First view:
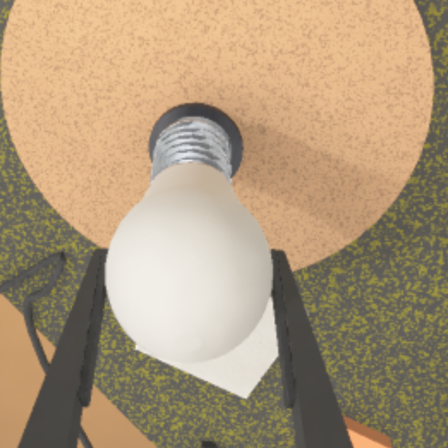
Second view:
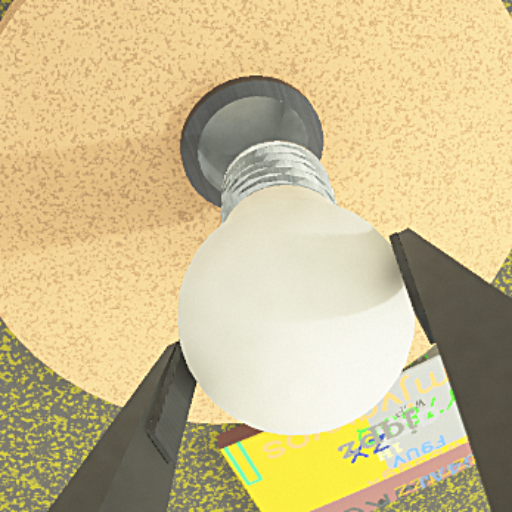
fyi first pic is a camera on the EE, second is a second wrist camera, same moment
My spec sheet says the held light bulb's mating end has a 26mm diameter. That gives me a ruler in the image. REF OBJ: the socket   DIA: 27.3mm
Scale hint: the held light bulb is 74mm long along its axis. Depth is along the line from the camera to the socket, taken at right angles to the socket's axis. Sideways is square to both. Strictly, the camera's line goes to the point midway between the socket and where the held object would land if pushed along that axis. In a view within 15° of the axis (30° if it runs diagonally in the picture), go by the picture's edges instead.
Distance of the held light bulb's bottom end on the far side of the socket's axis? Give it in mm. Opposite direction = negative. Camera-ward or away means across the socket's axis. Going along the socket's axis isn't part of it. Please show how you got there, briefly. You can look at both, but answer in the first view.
The first view: leading end at (191, 149), socket at (195, 150)
The second view: leading end at (275, 188), socket at (253, 148)
Let g be the gap along the axis, d the offset away from the first view's camera, and s the offset to the right in the first view
s ≈ -1.3 mm
In the first view it looks 0.1 mm out along the axis: 0.47 g + 0.88 d + 0.01 s = 0.1
In the second view it looks 10.6 mm out along the axis: 0.46 g - 0.89 d - 0.08 s = 10.6
Solving: g = 11.3 mm, d = -5.9 mm
Final answer: -5.9

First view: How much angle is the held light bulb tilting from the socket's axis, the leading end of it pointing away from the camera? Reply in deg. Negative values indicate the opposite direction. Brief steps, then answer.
If it were straight, the held light bulb would be seen about 28° from end-on
It's seen about 34° from end-on
Its tail end leans 34 - 28 = 6° away from the camera, so its leading end points towards the camera
Final answer: -6
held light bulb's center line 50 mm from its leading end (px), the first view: (189, 259)
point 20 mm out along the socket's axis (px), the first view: (188, 178)
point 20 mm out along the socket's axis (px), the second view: (270, 186)
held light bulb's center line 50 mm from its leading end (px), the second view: (294, 306)
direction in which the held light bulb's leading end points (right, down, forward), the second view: [-0.09, -0.42, 0.90]
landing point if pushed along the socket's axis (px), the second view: (265, 167)
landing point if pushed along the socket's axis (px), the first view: (195, 135)
